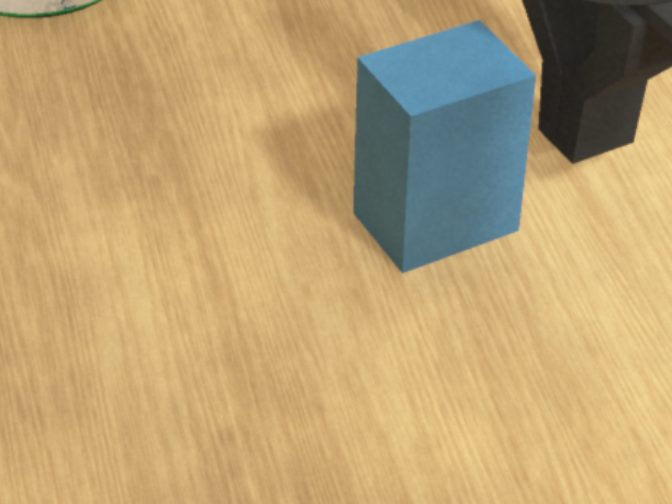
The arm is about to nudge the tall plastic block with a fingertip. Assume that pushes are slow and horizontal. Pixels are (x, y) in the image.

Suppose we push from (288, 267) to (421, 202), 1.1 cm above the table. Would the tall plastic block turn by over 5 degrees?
No.
